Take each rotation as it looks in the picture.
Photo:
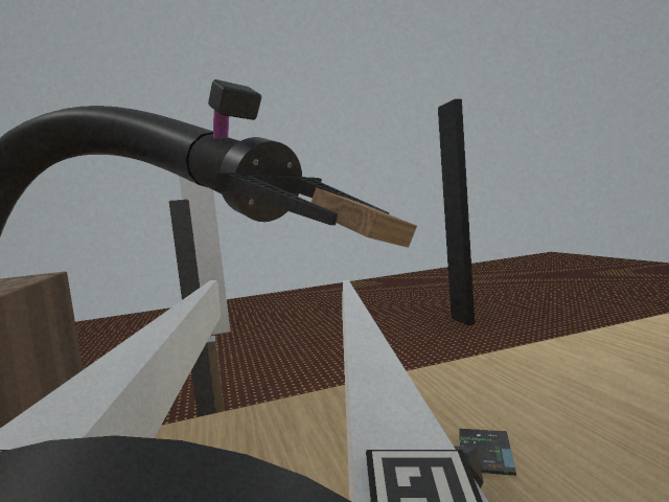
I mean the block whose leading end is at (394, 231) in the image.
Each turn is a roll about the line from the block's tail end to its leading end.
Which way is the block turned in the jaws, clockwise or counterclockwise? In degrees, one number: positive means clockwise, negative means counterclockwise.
+13
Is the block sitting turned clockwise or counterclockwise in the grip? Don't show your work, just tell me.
Clockwise
